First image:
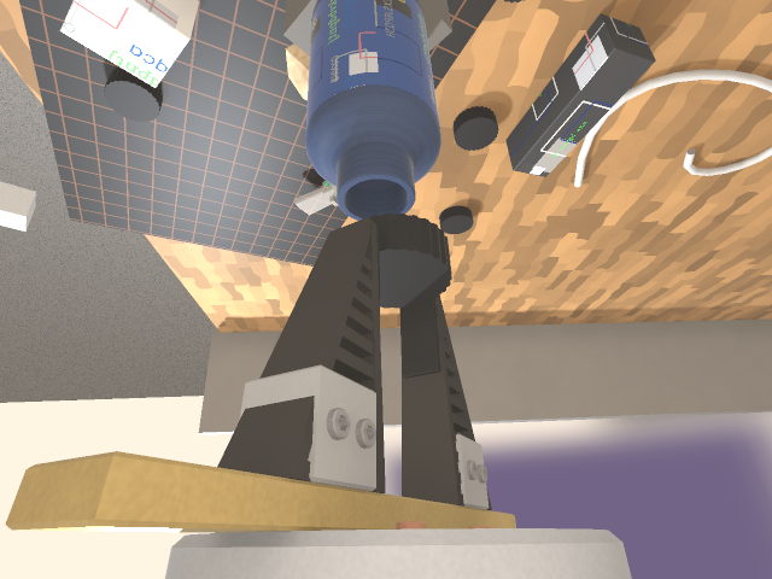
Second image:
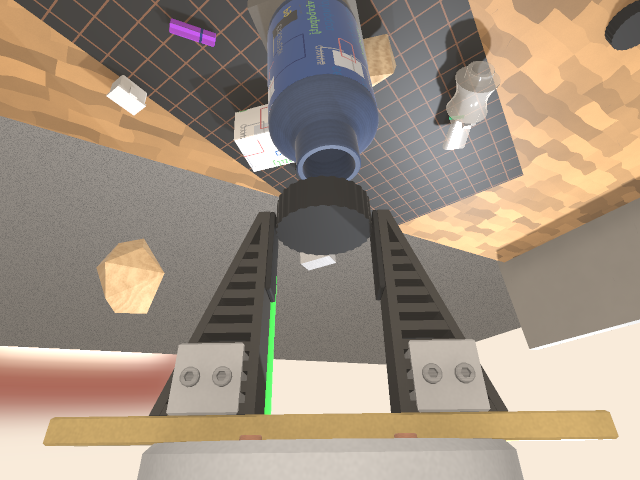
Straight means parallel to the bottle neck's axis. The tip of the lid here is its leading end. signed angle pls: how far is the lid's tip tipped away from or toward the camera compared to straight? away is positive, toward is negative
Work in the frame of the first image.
+3°

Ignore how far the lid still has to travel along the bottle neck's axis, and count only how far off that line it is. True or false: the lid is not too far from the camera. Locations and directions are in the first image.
True

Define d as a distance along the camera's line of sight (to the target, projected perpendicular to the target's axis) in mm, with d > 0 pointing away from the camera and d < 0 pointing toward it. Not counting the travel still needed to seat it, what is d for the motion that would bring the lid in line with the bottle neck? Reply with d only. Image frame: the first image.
7

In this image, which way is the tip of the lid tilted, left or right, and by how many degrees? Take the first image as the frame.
Right, 2 degrees

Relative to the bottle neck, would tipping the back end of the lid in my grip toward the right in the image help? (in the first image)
Yes

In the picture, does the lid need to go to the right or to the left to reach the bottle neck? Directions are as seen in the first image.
It needs to go to the left.
